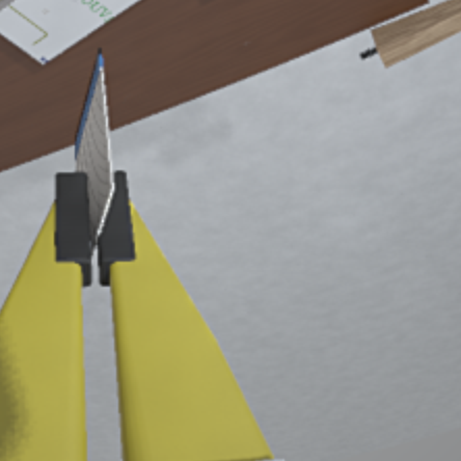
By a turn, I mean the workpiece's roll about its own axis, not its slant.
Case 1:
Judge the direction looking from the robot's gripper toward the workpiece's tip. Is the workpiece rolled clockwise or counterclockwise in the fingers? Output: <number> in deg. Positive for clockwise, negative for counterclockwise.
13
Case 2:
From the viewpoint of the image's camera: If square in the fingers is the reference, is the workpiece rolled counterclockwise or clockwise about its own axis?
clockwise
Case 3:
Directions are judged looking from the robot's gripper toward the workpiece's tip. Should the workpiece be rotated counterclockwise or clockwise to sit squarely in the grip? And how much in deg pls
13 degrees counterclockwise
